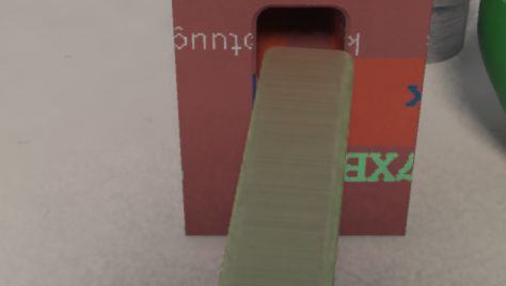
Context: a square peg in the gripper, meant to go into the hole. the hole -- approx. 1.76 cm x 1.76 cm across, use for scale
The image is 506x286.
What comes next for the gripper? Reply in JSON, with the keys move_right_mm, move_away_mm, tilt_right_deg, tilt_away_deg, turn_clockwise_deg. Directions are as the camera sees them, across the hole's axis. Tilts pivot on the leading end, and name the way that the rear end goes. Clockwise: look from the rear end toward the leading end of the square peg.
{"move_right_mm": -1.0, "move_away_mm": 0.7, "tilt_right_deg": 8, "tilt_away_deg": -7, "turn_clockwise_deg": 0}

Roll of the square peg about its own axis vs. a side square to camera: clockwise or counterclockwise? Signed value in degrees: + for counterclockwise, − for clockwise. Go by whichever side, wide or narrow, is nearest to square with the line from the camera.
5

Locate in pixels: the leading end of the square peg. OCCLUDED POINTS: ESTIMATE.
x=308, y=83

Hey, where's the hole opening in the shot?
x=300, y=50

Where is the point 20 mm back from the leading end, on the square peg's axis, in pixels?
x=297, y=154

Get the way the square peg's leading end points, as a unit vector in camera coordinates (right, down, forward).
[0.12, -0.73, 0.67]

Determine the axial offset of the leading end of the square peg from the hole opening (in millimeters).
14.4

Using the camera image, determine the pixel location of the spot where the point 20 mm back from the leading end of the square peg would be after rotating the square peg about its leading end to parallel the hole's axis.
x=312, y=141

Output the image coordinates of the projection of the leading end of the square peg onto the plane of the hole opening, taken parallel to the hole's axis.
x=305, y=46
